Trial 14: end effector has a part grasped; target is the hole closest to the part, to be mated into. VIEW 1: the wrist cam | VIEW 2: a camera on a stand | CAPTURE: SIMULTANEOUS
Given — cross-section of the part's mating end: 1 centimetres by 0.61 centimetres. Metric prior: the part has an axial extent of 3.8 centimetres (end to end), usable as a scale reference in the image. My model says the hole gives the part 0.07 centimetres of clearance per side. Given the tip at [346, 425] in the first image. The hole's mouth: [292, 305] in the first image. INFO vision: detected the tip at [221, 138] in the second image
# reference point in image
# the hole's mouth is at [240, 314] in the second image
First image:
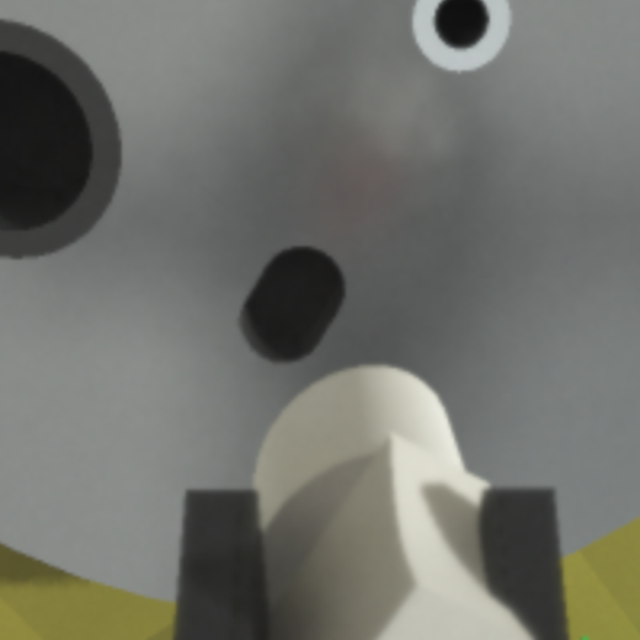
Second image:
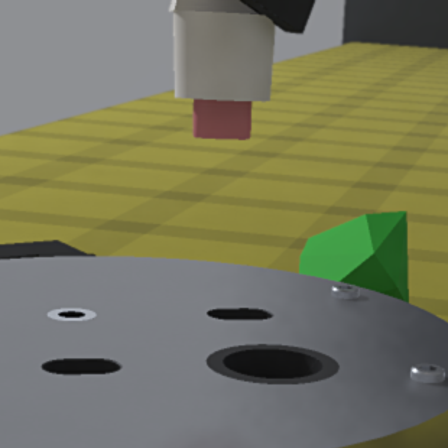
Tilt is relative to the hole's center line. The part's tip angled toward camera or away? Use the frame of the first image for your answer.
toward
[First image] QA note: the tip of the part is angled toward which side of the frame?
Left
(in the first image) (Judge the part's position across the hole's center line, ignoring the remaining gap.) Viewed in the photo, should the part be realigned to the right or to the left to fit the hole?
Left
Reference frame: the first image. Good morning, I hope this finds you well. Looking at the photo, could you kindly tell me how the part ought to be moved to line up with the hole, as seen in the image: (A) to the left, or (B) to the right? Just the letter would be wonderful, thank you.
A
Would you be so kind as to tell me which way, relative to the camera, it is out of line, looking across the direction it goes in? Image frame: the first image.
Toward the camera
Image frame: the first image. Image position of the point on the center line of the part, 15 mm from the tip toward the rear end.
[358, 525]
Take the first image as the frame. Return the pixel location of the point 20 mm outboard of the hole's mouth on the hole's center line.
[282, 389]
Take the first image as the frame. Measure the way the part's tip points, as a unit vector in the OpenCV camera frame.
[-0.06, -0.54, 0.84]
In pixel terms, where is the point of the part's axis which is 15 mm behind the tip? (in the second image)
[224, 48]
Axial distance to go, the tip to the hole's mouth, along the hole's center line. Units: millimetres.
30.2 mm
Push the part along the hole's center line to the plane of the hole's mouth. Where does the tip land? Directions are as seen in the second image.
[215, 308]
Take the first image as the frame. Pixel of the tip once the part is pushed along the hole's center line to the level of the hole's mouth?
[348, 292]
